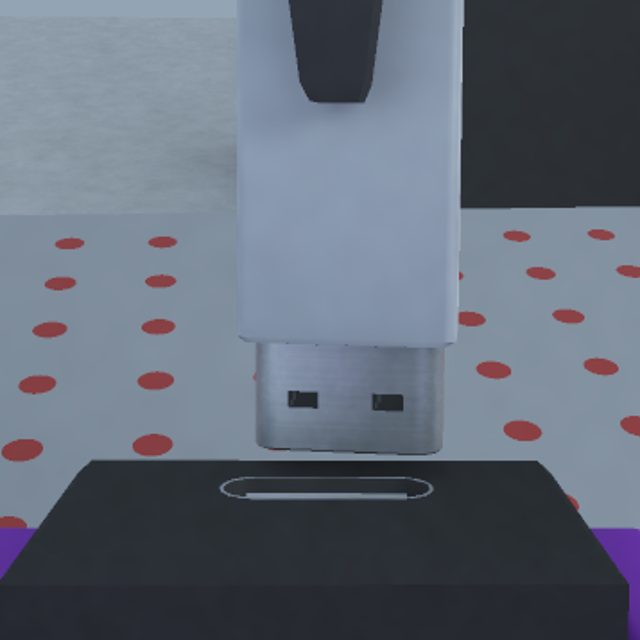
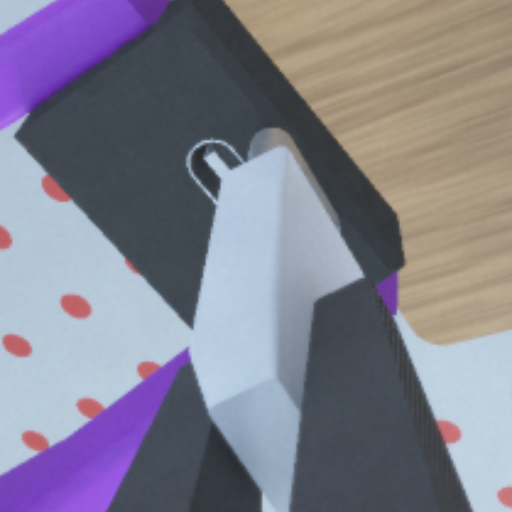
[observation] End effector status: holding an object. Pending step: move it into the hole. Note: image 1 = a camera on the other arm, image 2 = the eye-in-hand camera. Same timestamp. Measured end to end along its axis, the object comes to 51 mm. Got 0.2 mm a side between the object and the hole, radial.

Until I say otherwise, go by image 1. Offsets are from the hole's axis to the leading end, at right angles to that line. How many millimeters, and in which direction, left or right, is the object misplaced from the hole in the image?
2.0 mm, right

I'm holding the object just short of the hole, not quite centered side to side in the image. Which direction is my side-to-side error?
Rightward.

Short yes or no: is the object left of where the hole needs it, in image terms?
No

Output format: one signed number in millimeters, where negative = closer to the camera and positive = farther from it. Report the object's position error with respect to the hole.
7.6
